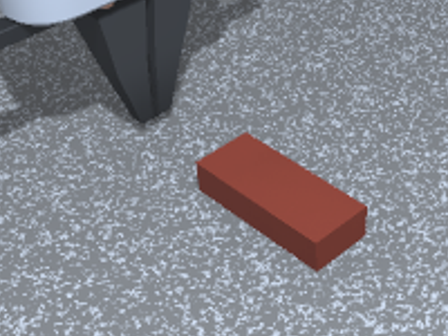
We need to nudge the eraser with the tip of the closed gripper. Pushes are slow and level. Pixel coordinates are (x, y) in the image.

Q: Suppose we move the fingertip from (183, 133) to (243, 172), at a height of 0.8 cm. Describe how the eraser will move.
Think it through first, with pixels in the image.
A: In the image, it goes mostly right.
The center of mass is at (279, 198).
The push's line passes through the center of mass.
Pushing right, through the center of mass, slides it with almost no turn.
Answer: It slides along with almost no turn.
